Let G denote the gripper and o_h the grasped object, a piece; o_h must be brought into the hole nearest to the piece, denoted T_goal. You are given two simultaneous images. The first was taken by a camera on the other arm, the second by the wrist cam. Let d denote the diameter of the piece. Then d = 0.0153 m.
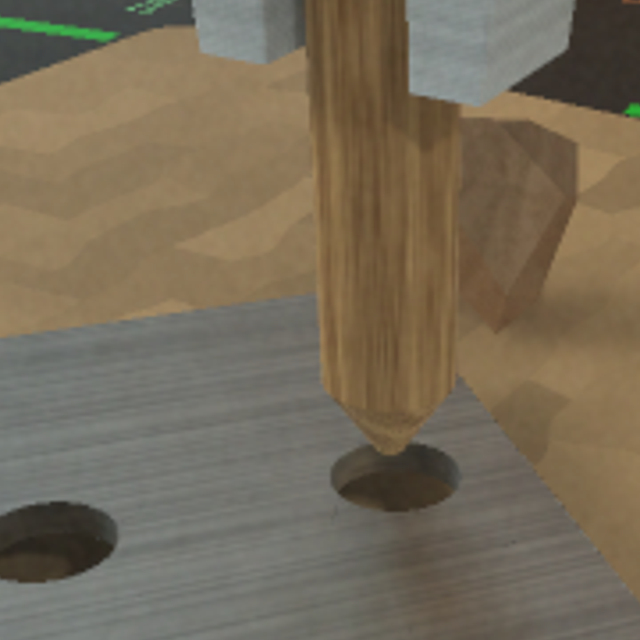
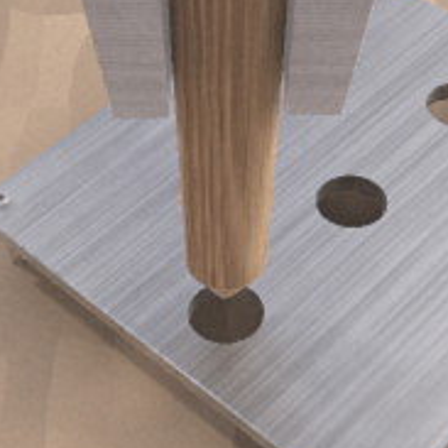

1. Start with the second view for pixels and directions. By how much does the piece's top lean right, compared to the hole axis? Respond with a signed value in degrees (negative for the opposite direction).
0

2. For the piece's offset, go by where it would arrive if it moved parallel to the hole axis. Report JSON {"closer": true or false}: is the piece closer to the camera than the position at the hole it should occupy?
{"closer": false}

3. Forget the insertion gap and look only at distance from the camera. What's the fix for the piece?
Move it toward the camera.
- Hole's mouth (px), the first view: [395, 475]
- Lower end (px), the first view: [390, 447]
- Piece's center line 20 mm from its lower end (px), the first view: [387, 290]
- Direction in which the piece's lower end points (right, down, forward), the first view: [-0.03, 0.79, 0.62]
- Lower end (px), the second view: [225, 291]
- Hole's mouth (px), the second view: [225, 312]
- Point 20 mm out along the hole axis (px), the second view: [226, 237]
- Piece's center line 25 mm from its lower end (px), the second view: [226, 186]
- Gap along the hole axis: 0.0046 m
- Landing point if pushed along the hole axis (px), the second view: [225, 307]
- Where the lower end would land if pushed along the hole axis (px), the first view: [390, 480]
